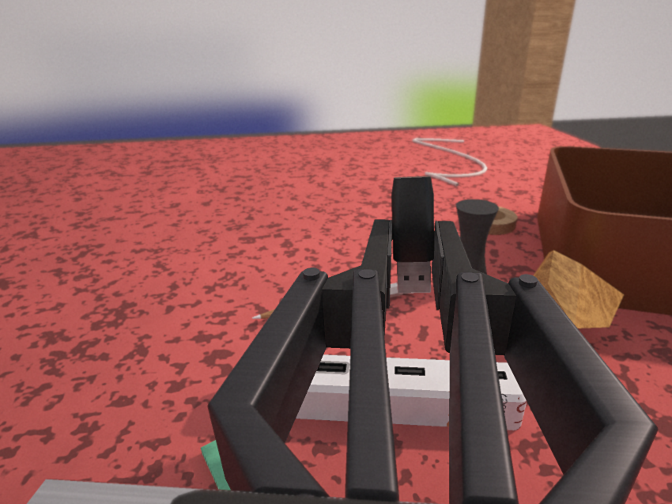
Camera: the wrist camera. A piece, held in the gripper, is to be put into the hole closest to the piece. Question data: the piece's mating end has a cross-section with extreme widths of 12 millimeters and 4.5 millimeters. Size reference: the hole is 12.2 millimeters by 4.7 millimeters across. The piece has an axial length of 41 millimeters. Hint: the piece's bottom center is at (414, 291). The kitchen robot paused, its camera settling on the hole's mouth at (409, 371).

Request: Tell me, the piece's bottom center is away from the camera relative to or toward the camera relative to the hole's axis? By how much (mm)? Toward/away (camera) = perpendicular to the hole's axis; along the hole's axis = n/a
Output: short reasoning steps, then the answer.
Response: Bottom at (414, 291), hole at (409, 371)
Gap along the axis ≈ 35.8 mm
Pushed straight in, it lands at (409, 365)
Its miss has a component of 5.2 px away from the camera
Scale that way ≈ 1.71 px/mm
Offset = 5.2 / 1.71 = 3.0 mm
So: away, 3.0 mm

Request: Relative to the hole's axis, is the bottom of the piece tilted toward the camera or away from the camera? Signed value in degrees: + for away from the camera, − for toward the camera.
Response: -14

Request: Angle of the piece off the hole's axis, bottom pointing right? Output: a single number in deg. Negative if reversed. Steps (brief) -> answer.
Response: Bottom at (414, 291)
30 mm back along its center line: (412, 209)
If it were straight, that would be at (418, 215)
The difference has a component of 6.0 px left
At about 2.94 px/mm, that's 6.0 / 2.94 = 2.0 mm
Its rear end leans asin(2.0 / 30) = 4° that way, so its bottom points right
So: 4
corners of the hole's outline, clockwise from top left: (394, 366), (424, 367), (425, 375), (394, 374)
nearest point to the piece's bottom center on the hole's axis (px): (414, 295)
